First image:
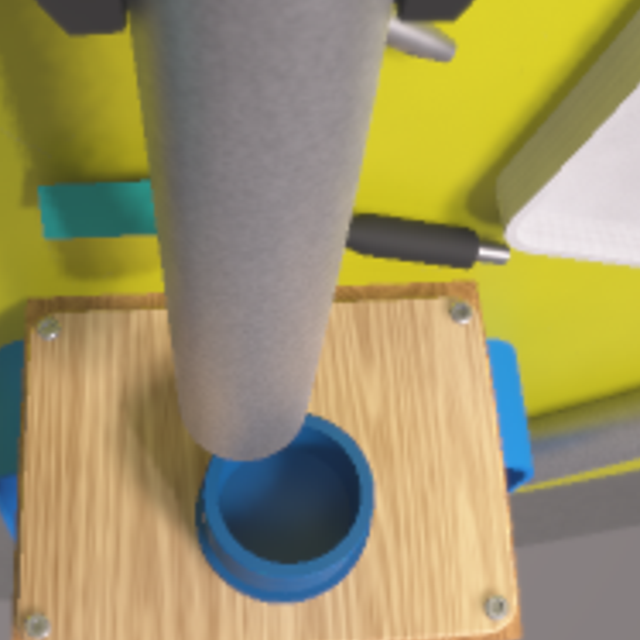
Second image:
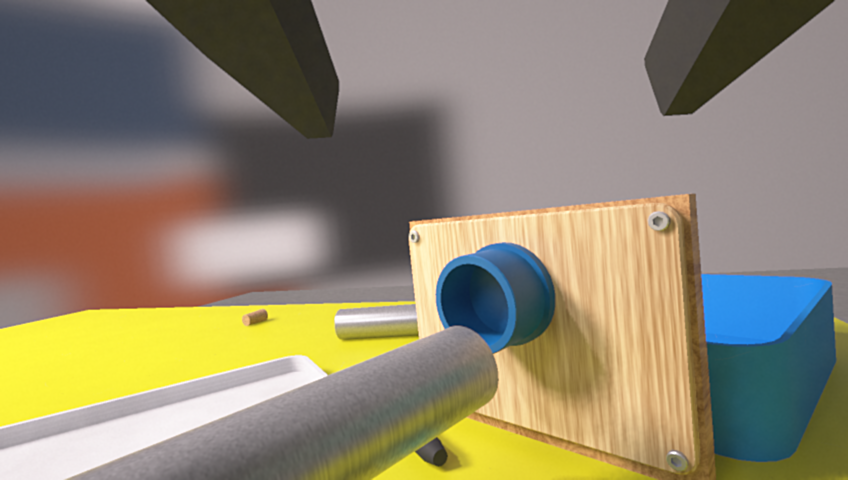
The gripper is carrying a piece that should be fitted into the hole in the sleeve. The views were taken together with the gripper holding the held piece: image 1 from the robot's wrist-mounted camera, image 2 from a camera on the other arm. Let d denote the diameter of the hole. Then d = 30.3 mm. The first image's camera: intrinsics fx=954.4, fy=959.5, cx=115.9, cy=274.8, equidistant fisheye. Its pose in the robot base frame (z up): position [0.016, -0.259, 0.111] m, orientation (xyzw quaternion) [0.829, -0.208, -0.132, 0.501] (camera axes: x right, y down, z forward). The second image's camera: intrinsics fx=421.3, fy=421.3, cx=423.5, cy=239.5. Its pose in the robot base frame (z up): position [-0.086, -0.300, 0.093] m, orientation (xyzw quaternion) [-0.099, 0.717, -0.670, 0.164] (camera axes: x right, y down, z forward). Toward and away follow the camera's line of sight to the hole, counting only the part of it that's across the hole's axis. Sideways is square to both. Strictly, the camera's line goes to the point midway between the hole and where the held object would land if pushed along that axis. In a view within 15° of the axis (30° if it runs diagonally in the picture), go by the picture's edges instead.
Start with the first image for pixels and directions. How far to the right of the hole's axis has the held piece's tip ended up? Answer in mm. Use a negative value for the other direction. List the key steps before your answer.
Tip at (243, 398), hole at (289, 492)
Gap along the axis ≈ 18.7 mm
Pushed straight in, it lands at (241, 428)
Its miss has a component of 57.2 px to the left
Scale that way ≈ 4.74 px/mm
Offset = 57.2 / 4.74 = 12.1 mm
So: -12.1

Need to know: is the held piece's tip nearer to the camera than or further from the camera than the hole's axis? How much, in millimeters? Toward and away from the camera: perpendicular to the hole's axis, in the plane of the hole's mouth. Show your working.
The first image: tip at (243, 398), hole at (289, 492)
The second image: tip at (464, 366), hole at (472, 305)
Let g be the gap along the axis, d the offset away from the first image's camera, and s the offset to the right in the first image
s ≈ -12.1 mm
In the first image it looks 15.3 mm out along the axis: 0.26 g + 0.96 d + 0.11 s = 15.3
In the second image it looks 8.8 mm out along the axis: 0.65 g + 0.38 d + 0.66 s = 8.8
Solving: g = 18.6 mm, d = 12.3 mm
So: Further, 12.3 mm
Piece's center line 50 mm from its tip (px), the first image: (249, 281)
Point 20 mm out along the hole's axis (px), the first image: (296, 465)
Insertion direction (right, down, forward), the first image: [0.10, 0.46, 0.88]
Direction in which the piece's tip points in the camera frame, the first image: [0.10, 0.46, 0.88]
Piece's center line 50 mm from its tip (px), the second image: (327, 436)
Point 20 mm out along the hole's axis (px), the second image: (434, 318)
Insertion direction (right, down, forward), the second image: [0.69, -0.11, 0.72]
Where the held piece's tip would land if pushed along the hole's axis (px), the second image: (498, 348)

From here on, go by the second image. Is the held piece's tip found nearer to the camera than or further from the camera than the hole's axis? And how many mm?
Nearer, 2.9 mm
